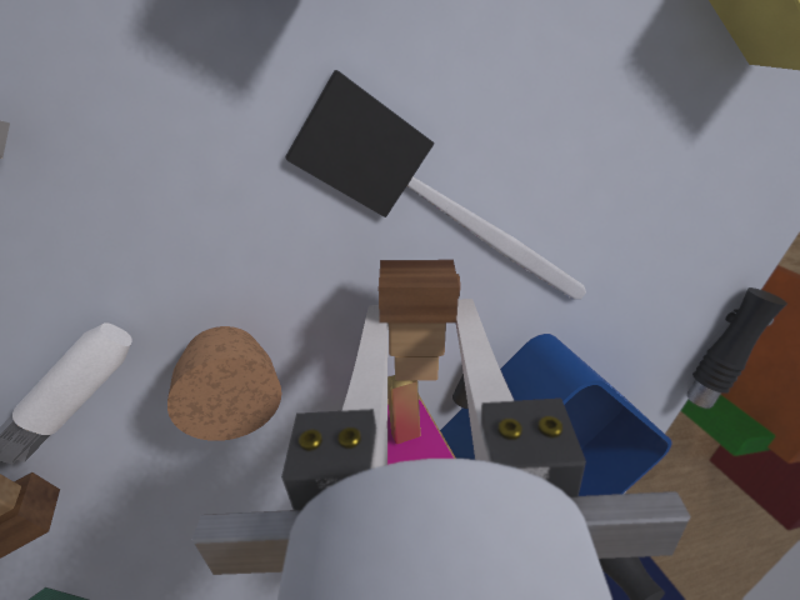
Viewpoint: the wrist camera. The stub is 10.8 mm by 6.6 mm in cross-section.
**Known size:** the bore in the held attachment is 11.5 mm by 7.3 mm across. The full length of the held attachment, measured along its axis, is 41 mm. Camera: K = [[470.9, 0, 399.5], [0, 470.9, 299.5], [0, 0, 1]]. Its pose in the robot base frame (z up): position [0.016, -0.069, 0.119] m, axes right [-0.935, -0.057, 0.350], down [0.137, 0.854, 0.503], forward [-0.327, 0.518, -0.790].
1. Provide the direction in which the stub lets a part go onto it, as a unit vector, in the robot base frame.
[-0.12, 0.99, 0.00]
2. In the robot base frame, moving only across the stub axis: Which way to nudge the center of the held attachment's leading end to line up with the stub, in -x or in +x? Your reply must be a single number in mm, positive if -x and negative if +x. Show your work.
Move right ≈ -5.5 mm, along [-0.94, -0.12, 0.32]
Move away from the camera ≈ -1.3 mm, along [-0.32, -0.04, -0.95]
x: -5.5 × -0.94 + -1.3 × -0.32 = 5.6 mm
Final answer: -5.6
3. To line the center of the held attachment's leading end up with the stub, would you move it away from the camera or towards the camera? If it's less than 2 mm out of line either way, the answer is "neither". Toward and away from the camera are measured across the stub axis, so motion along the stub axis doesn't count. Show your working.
Leading end at (416,370), stub at (401,376)
Gap along the axis ≈ 1.1 mm
Pushed straight on, it lands at (416,372)
Its miss has a component of 2.4 px away from the camera
Scale that way ≈ 1.87 px/mm
Offset = 2.4 / 1.87 = 1.3 mm
Final answer: neither
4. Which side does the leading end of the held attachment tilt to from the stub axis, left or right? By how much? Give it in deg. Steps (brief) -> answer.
Leading end at (416,370)
30 mm back along its center line: (417,301)
If it were straight, that would be at (412,303)
The difference has a component of 5.1 px right
At about 3.01 px/mm, that's 5.1 / 3.01 = 1.7 mm
Its rear end leans asin(1.7 / 30) = 3° that way, so its leading end points left
Final answer: Left, 3°
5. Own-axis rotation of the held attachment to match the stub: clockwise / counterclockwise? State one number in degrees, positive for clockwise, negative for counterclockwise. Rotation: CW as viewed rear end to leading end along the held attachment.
-20
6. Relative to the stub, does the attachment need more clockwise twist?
No.
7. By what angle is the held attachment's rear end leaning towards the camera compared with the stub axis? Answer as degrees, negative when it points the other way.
-1
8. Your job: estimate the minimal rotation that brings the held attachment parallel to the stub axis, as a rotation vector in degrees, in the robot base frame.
[0, 0, 3]
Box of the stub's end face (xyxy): [388, 369, 414, 383]
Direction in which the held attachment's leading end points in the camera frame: [0.00, 0.84, 0.54]
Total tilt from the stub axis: 3°
